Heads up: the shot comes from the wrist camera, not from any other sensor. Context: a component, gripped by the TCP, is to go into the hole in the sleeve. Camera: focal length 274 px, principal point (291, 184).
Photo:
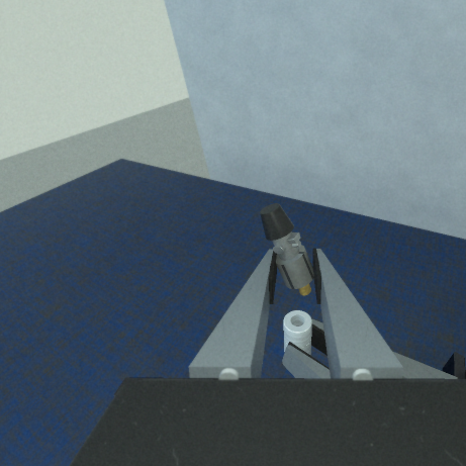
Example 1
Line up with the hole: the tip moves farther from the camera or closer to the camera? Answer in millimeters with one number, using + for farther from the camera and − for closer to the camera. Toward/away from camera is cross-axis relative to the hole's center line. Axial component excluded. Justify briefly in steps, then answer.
Tip at (305, 291), hole at (297, 320)
Gap along the axis ≈ 11.2 mm
Pushed straight in, it lands at (305, 306)
Its miss has a component of 14.4 px farther from the camera
Scale that way ≈ 1.31 px/mm
Offset = 14.4 / 1.31 = 11.0 mm
=> -11.0
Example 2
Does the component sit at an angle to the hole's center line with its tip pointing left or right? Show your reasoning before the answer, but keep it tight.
Tip at (305, 291)
50 mm back along its center line: (274, 219)
If it were straight, that would be at (306, 214)
The difference has a component of 32.3 px left
At about 1.86 px/mm, that's 32.3 / 1.86 = 17.4 mm
Its tail end leans asin(17.4 / 50) = 20° that way, so its tip points right
=> Right
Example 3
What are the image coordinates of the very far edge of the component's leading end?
(305, 287)
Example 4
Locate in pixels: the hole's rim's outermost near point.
(297, 326)
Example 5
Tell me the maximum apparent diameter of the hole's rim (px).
14 px
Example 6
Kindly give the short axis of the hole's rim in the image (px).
11 px
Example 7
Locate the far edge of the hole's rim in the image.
(297, 315)
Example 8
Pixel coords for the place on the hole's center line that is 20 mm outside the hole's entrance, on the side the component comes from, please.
(297, 291)
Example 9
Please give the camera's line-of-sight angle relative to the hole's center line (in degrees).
44 degrees
